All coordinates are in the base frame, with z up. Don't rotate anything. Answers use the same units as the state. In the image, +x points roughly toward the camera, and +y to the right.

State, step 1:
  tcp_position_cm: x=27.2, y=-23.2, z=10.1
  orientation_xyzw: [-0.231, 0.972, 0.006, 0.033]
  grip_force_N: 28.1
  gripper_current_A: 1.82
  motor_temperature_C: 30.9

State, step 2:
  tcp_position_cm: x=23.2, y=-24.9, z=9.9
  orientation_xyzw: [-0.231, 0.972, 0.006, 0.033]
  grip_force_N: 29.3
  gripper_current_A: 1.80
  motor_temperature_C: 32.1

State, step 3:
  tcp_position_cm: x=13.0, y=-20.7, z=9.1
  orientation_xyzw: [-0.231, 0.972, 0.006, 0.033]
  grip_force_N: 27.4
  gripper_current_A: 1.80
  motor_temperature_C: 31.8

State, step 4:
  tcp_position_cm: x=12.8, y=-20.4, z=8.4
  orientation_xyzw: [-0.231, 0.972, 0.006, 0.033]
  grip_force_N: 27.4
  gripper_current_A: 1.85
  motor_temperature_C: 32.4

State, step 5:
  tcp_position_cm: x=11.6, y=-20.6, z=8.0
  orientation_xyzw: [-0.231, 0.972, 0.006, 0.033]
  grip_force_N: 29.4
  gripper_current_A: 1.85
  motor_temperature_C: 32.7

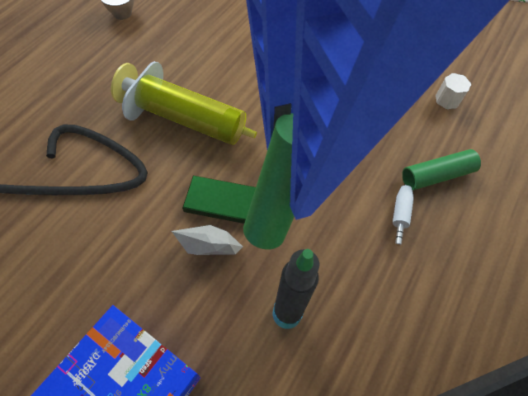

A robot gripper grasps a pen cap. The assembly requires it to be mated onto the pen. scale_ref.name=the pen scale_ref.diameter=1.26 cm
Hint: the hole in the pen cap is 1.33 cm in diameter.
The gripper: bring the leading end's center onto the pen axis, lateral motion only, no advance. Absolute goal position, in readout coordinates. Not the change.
x=12.0, y=-18.9, z=8.0
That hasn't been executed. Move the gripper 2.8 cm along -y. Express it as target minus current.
x=0.0, y=-2.8, z=0.0
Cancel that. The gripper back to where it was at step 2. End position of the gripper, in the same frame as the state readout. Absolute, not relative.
x=23.2, y=-24.9, z=9.9
